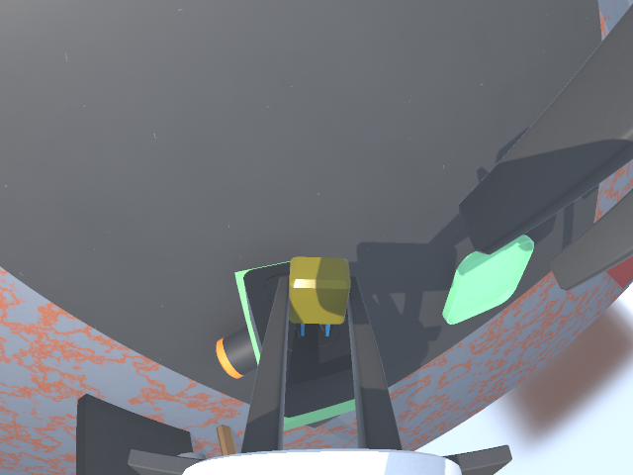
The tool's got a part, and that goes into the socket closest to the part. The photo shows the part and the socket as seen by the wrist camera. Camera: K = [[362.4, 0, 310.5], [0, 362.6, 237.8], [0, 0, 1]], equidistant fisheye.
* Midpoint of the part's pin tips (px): (314, 331)
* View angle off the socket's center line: 37°
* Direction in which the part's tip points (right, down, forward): [-0.04, 0.76, 0.64]
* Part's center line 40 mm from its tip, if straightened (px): (316, 277)
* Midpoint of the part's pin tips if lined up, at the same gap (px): (309, 329)
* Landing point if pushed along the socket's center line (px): (314, 332)
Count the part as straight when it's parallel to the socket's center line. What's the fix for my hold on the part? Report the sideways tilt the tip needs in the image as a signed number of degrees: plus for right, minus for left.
2°
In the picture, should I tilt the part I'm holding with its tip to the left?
No
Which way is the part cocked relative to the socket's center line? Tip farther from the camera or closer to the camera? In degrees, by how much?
Farther, 2°
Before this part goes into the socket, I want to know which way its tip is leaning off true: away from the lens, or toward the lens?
Away from the lens
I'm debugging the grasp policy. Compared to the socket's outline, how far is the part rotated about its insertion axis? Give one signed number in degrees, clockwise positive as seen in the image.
18°
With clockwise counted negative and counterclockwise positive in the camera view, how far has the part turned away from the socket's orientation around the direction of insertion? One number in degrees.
-18°
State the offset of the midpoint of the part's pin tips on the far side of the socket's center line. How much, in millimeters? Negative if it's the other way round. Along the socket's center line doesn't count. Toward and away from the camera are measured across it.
-2
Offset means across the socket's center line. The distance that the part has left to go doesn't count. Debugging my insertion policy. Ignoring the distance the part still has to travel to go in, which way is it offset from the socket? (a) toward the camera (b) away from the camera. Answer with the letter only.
a
